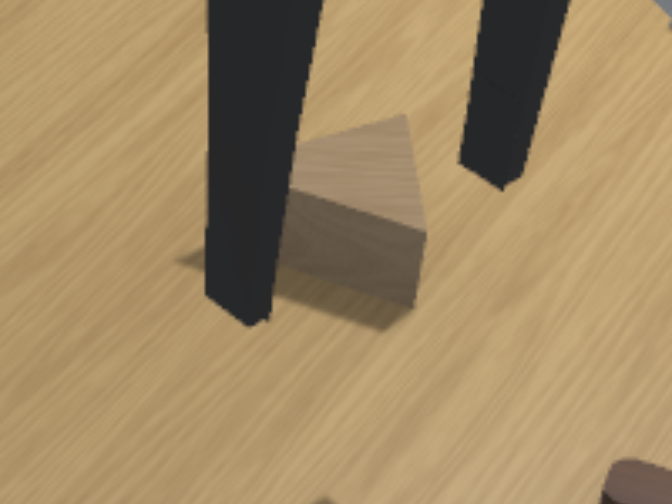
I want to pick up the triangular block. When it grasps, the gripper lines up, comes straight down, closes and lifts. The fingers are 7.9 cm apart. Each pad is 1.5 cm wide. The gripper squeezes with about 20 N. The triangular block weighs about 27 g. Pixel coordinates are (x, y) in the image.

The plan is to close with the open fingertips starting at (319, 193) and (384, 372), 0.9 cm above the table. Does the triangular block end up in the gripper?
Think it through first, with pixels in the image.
Way in: a finger hits the triangular block at (305, 141).
Answer: No.
